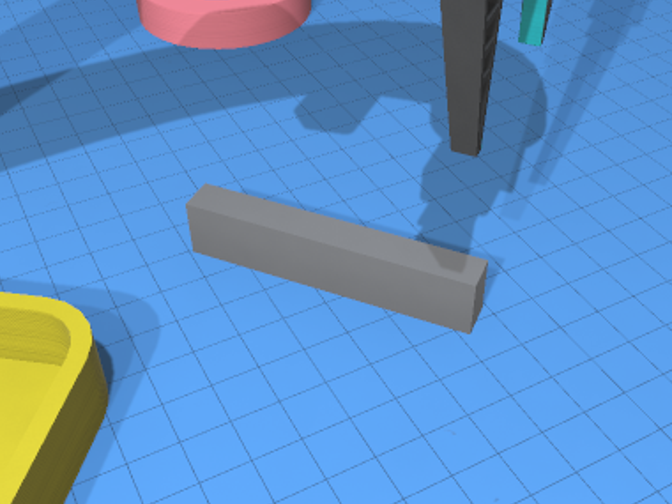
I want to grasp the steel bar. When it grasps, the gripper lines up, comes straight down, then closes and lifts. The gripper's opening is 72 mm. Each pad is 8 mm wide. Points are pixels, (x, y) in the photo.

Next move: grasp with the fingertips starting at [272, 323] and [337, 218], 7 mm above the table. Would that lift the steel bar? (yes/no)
yes
